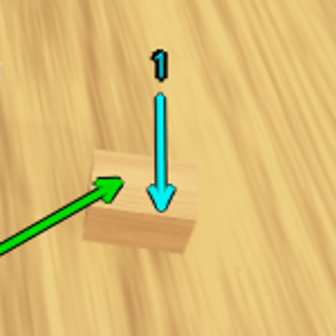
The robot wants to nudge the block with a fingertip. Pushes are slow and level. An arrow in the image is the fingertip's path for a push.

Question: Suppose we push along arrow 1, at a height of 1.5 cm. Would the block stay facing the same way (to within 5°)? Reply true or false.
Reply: false
